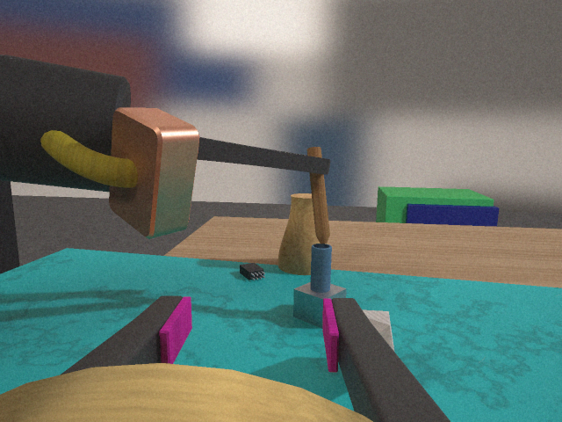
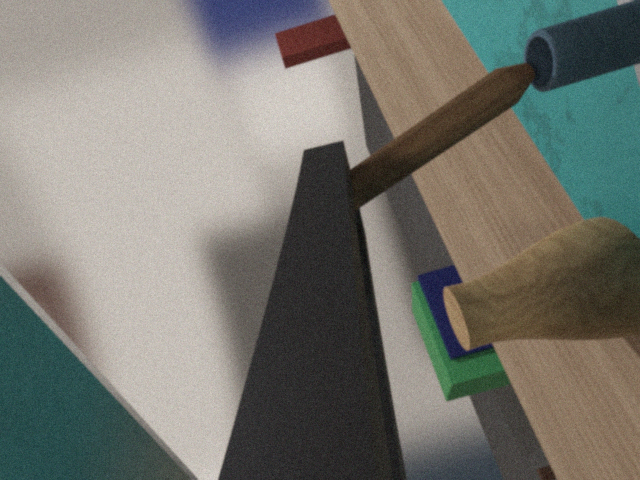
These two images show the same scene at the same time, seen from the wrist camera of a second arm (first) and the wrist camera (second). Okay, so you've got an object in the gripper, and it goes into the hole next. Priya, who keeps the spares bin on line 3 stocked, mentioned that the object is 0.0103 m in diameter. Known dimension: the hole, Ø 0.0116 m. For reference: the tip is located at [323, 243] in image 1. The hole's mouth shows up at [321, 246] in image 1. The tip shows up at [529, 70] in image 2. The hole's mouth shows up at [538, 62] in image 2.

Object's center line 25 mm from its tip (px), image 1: [320, 208]
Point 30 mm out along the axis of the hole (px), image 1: [323, 204]
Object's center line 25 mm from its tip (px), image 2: [440, 130]
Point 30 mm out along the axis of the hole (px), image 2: [418, 98]
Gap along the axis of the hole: 0.0009 m
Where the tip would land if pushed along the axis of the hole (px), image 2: [532, 69]
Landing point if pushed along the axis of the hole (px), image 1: [323, 244]

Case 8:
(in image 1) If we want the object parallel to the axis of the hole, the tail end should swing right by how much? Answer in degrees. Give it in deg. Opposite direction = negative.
8

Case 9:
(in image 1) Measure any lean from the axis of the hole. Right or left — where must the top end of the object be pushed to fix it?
It must be pushed to the right.

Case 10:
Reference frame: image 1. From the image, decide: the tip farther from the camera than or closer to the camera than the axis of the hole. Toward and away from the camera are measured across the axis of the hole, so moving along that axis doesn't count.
Farther

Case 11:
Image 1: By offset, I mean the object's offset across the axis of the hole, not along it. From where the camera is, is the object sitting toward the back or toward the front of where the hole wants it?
back

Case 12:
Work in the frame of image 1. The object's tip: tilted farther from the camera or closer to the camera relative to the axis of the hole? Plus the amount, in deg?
18° closer

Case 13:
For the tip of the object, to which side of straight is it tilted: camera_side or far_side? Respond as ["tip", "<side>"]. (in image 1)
["tip", "camera_side"]
